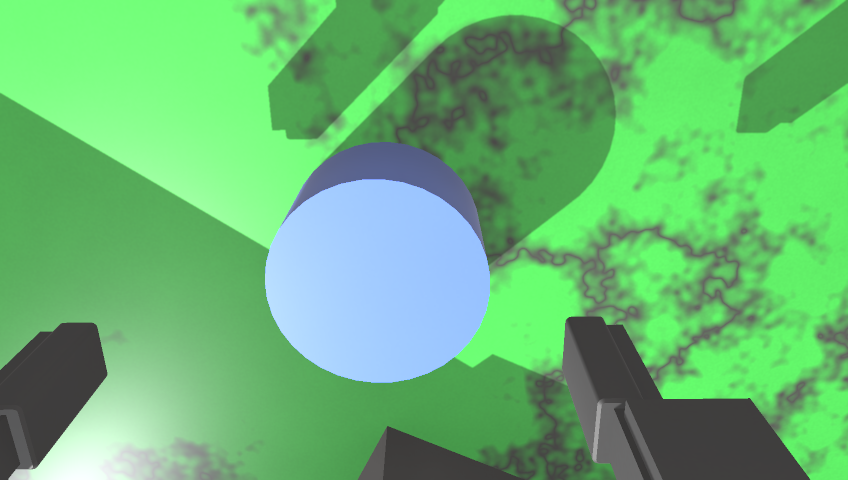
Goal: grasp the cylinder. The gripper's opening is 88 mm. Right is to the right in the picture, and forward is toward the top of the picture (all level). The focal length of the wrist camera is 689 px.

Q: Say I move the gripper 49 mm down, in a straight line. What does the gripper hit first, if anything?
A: The table

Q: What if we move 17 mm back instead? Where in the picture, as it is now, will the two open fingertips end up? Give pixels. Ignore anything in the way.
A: (120, 422) and (558, 417)

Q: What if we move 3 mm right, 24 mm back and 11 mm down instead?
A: (158, 419) and (558, 414)

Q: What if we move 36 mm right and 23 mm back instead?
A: (298, 445) and (731, 440)

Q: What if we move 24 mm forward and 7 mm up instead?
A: (61, 249) and (581, 243)
